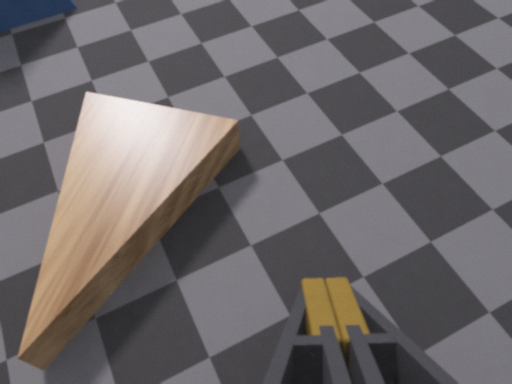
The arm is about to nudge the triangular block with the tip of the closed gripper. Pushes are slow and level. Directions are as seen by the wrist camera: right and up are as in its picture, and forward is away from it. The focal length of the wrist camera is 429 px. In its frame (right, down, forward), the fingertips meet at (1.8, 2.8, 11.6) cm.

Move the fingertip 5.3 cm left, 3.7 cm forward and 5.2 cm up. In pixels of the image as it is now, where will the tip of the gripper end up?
(158, 124)

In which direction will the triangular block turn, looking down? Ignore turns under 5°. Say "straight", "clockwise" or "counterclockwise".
counterclockwise
